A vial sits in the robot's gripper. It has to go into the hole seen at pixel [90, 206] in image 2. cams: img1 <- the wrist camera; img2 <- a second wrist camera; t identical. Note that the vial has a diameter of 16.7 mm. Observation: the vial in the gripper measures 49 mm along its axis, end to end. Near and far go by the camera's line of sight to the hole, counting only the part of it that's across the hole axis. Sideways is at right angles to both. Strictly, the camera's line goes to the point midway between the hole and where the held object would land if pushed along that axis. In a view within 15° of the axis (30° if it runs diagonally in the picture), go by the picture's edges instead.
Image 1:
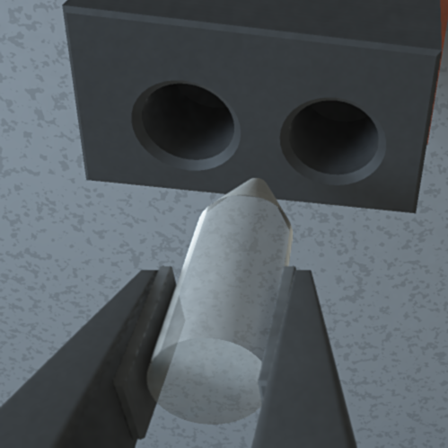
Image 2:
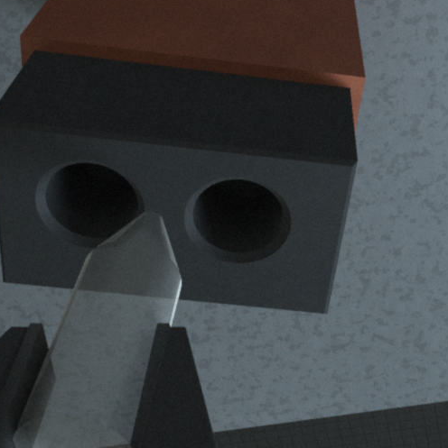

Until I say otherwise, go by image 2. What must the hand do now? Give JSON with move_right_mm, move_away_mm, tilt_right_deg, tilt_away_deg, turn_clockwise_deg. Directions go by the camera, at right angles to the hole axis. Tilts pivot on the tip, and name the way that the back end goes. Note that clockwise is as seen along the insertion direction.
{"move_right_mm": -11.6, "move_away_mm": 8.6, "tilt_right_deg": 2, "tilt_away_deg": -5, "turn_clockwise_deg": 0}
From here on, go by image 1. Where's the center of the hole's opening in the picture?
(333, 143)
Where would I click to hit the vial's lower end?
(256, 187)
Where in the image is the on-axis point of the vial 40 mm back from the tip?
(220, 336)
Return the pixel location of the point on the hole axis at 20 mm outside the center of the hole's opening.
(321, 206)
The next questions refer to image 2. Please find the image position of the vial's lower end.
(151, 219)
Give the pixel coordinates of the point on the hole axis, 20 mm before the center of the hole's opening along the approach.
(64, 271)
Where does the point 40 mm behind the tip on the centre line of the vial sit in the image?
(92, 399)
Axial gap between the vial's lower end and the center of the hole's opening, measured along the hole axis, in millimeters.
9.6 mm
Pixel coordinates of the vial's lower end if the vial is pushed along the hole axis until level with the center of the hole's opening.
(159, 190)
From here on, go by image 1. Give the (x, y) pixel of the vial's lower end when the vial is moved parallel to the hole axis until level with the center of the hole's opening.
(265, 157)
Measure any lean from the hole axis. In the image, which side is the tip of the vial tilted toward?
Left
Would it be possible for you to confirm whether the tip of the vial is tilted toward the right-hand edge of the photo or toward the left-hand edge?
It is tilted toward the left-hand edge.
